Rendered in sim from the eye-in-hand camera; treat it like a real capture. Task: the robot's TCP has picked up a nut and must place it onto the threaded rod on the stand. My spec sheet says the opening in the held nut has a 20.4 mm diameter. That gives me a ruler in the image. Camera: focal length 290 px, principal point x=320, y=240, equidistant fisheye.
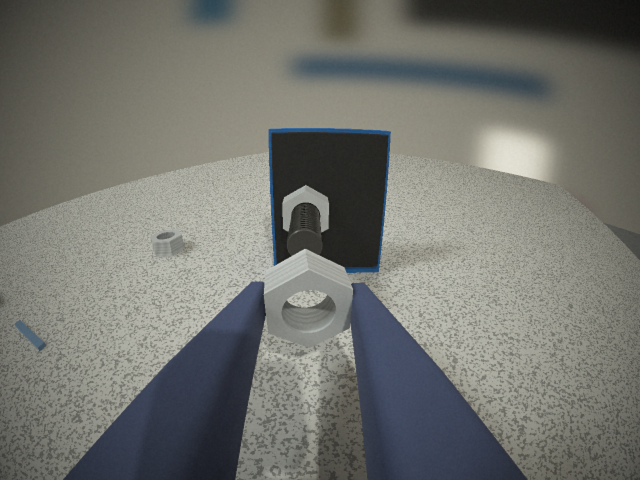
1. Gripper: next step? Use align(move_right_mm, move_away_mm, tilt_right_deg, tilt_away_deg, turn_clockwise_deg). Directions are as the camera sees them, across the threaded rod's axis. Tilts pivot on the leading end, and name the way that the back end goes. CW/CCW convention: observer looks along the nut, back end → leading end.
align(-1.0, -1.1, -5, 0, 0)

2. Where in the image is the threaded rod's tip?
x=304, y=246

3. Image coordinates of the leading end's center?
x=305, y=288

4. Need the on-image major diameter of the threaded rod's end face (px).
33

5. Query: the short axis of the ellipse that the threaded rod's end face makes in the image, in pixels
30

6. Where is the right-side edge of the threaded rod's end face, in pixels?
x=321, y=246

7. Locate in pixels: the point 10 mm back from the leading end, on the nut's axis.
x=307, y=301

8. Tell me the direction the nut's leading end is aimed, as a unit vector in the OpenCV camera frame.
[-0.12, -0.40, 0.91]

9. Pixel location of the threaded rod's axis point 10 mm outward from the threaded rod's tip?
x=304, y=254

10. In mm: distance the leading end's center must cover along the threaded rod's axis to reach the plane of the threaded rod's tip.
39.5 mm

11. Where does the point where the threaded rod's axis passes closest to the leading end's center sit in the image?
x=303, y=285

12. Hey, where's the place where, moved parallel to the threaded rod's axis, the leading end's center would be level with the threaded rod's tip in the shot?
x=306, y=248
